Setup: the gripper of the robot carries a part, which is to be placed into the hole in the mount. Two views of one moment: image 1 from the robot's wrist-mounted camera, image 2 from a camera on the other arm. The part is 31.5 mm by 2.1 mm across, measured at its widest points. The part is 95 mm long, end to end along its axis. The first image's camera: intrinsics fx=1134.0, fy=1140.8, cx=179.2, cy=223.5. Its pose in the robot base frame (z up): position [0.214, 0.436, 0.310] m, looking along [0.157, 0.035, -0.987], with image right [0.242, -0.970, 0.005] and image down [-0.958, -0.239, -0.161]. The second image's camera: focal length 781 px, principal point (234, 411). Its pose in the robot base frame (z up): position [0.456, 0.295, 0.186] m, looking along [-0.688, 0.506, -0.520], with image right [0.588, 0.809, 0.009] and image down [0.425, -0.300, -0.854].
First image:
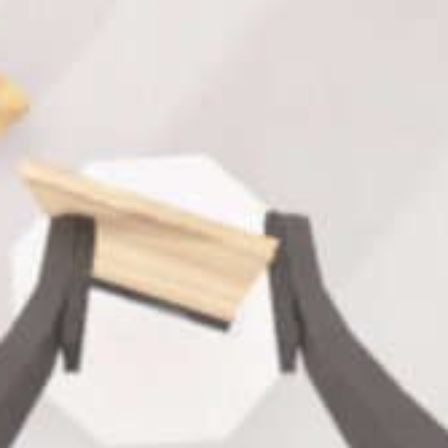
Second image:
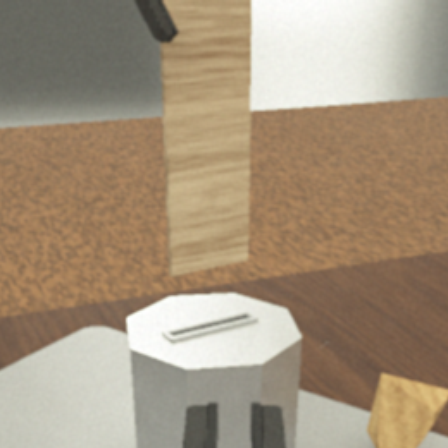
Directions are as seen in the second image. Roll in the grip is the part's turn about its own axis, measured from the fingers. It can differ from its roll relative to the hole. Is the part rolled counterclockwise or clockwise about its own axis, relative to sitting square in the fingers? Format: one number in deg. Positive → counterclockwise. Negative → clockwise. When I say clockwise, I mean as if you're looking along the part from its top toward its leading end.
-19
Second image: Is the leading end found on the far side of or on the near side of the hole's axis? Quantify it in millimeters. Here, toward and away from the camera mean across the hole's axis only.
0 mm
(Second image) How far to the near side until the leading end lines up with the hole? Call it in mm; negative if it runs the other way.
0
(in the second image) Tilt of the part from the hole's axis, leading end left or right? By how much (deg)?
0°
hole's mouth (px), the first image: (158, 299)
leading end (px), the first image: (157, 290)
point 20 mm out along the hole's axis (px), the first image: (157, 289)
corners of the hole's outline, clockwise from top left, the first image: (89, 265), (234, 314), (228, 333), (82, 284)
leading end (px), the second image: (209, 267)
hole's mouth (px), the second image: (210, 323)
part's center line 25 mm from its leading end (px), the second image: (208, 198)
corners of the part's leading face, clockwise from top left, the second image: (169, 274), (245, 258), (248, 260), (171, 276)
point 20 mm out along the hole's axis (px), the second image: (210, 273)
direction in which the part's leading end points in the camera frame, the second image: [-0.01, 0.85, 0.52]
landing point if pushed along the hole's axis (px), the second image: (210, 323)
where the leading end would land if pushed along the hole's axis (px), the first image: (158, 301)
